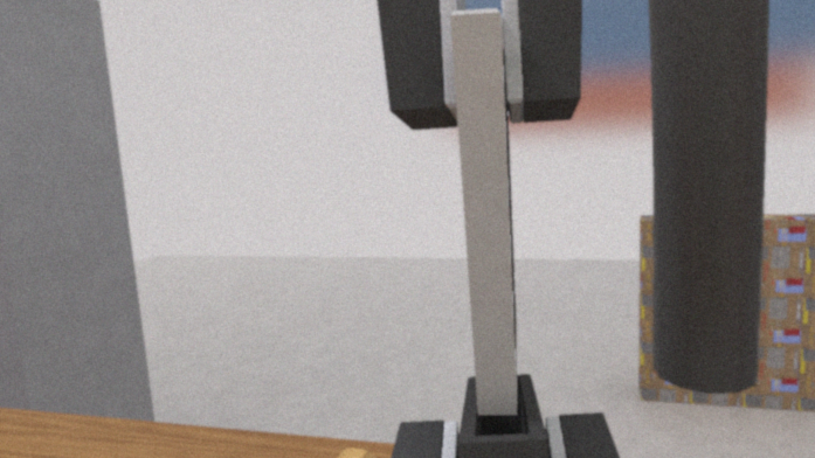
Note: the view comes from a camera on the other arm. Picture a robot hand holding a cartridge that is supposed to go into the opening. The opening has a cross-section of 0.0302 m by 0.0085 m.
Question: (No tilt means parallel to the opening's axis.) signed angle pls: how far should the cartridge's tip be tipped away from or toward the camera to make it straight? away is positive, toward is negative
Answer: -18°

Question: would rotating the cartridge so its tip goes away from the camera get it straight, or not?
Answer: no

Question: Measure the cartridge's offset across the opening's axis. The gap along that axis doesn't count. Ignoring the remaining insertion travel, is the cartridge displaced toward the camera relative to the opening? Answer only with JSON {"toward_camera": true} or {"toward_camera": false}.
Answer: {"toward_camera": false}

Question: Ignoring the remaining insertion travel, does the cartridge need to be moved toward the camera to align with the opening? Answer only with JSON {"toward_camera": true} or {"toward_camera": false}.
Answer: {"toward_camera": true}

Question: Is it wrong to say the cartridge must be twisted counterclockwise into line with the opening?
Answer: No

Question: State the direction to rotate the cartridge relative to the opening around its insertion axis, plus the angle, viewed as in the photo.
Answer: counterclockwise, 4°
